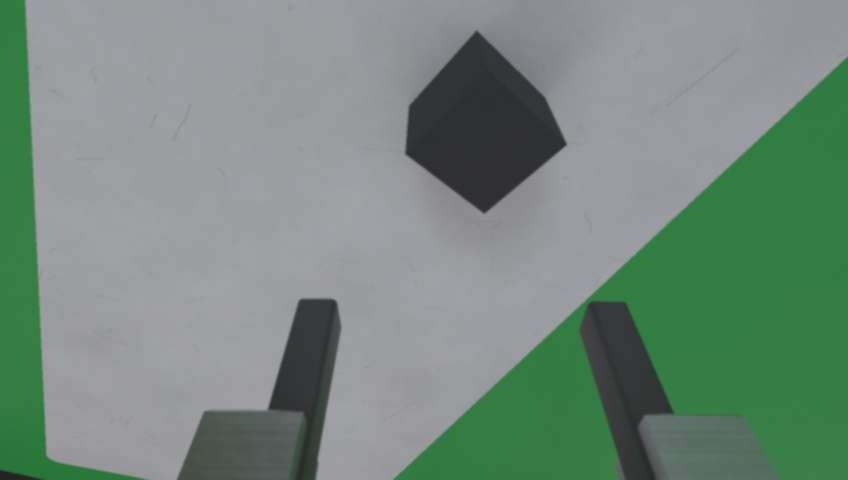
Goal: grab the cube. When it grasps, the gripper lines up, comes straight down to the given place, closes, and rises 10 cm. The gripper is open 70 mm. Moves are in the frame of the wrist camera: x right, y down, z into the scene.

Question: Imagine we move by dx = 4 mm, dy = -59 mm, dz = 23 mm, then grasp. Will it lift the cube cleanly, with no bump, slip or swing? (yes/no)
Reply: yes

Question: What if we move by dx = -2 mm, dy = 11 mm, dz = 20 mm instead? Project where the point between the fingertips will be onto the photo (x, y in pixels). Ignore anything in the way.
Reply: (450, 338)
